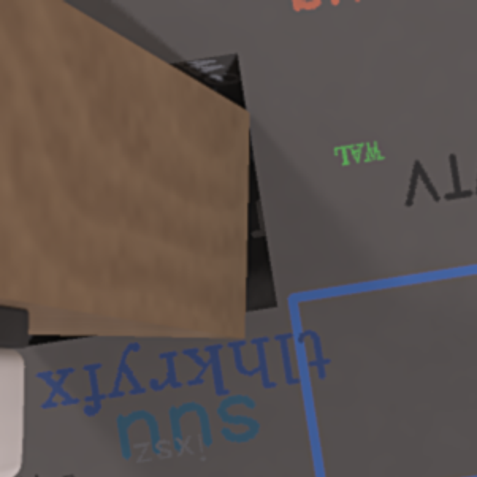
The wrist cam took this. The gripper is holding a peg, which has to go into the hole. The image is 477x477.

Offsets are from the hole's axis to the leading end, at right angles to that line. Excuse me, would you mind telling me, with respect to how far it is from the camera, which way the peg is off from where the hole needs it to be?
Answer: Too near the camera

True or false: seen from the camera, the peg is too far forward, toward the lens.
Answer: True

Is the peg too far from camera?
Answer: No

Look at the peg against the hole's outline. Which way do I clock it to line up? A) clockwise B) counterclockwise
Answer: B

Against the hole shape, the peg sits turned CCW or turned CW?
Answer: CW

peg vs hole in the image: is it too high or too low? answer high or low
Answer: low
